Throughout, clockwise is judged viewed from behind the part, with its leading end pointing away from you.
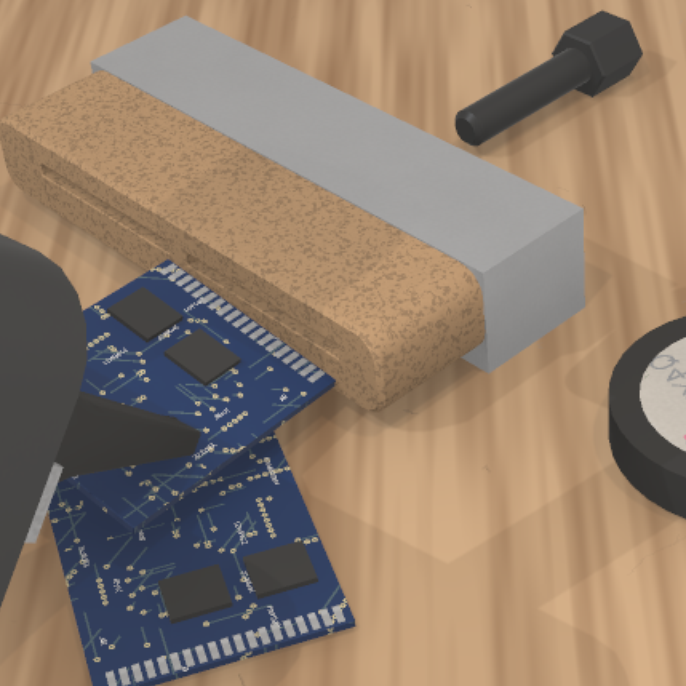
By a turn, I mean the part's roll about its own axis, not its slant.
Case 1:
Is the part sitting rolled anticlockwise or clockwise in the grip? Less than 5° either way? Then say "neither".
clockwise
